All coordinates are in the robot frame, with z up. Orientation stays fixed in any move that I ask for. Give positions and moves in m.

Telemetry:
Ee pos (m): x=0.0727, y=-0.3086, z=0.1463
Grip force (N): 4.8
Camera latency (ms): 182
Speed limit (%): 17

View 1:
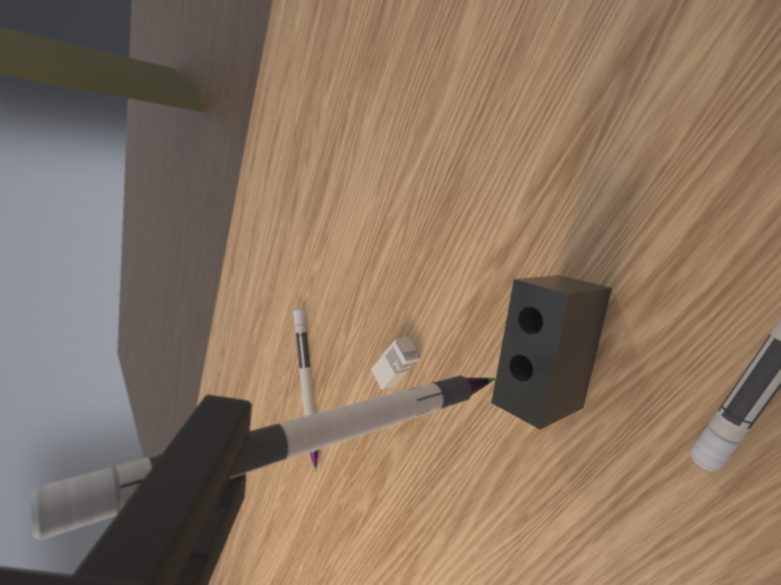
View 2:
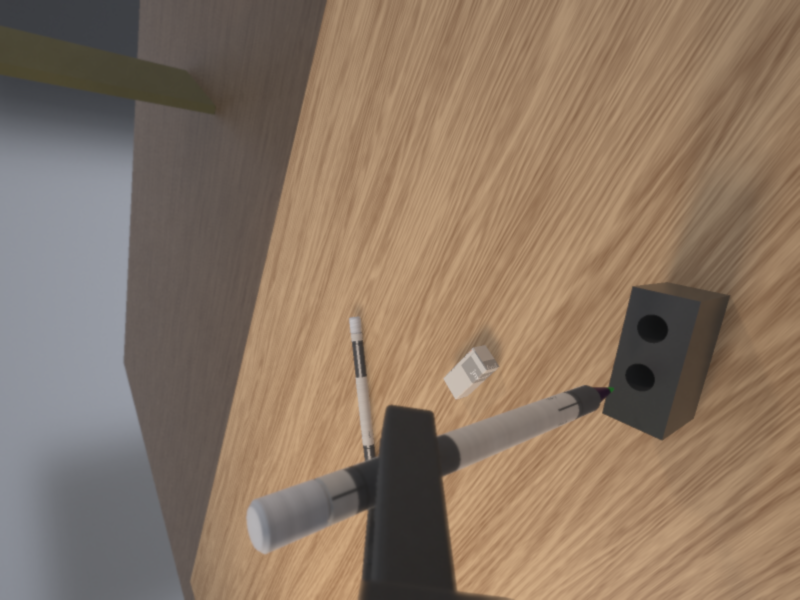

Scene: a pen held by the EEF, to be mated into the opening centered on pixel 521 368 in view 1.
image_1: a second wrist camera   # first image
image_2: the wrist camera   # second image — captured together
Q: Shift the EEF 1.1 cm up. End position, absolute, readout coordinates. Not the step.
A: x=0.0727, y=-0.3086, z=0.1573
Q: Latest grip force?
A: 4.8 N
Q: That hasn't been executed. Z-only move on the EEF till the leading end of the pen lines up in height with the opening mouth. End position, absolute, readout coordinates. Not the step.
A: x=0.0727, y=-0.3086, z=0.1372
